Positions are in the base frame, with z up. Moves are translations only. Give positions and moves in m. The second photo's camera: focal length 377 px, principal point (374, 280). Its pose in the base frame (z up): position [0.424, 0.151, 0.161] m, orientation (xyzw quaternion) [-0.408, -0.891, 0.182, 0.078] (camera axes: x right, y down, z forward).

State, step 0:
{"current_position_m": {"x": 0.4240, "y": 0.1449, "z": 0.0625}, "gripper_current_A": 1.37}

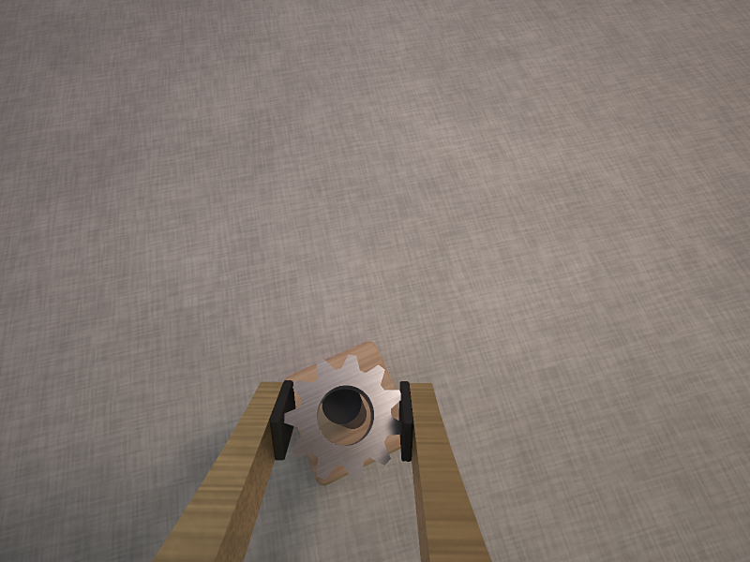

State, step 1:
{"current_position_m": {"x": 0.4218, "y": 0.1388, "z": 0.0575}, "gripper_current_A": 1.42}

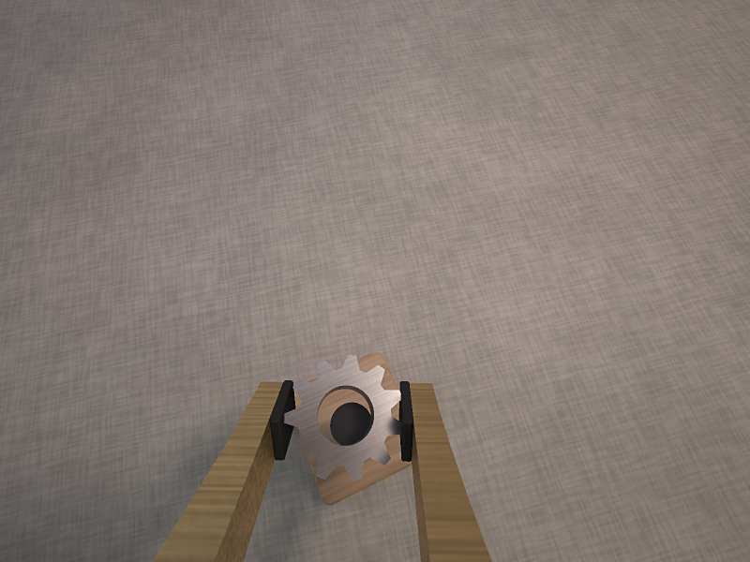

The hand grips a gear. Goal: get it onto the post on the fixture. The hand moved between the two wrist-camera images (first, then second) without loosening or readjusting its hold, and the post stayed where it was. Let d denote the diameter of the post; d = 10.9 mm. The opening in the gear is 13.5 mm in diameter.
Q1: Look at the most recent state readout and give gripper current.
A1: 1.42 A
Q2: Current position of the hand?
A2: {"x": 0.4218, "y": 0.1388, "z": 0.0575}
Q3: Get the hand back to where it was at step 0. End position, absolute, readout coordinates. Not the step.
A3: {"x": 0.4240, "y": 0.1449, "z": 0.0625}
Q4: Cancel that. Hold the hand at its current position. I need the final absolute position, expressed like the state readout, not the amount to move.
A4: {"x": 0.4218, "y": 0.1388, "z": 0.0575}
